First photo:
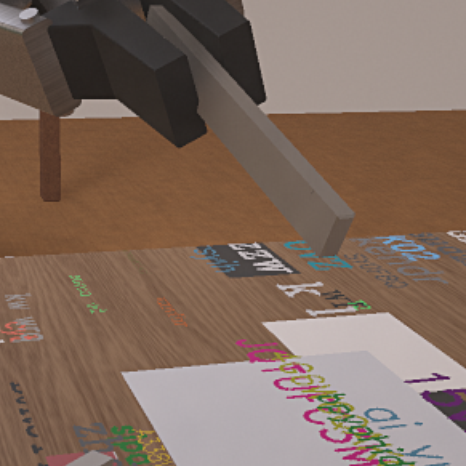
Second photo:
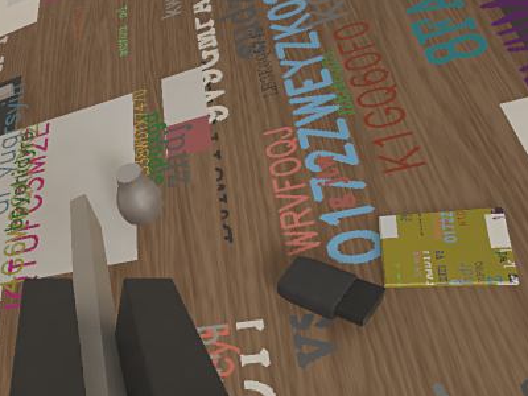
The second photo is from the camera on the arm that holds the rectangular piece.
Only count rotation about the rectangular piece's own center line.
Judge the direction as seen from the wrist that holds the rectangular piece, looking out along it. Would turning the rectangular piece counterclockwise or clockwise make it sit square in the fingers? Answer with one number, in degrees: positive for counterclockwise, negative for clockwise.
-28
